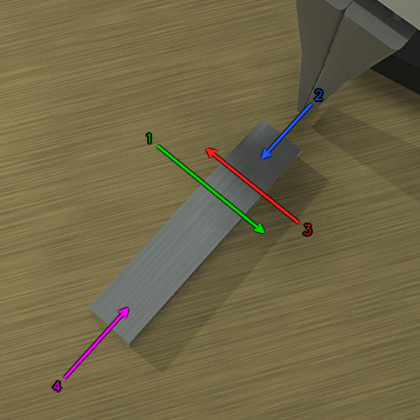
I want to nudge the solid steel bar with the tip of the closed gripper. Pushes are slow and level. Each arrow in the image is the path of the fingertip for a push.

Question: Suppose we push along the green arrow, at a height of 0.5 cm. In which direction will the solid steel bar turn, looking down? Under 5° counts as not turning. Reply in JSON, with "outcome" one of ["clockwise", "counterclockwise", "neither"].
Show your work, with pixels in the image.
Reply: The push goes from [158, 146] to [262, 231].
In the image, it goes mostly right.
The center of mass is at [197, 230].
The push's line passes above the center of mass.
Pushing right, above the center of mass, turns it clockwise.
Answer: {"outcome": "clockwise"}
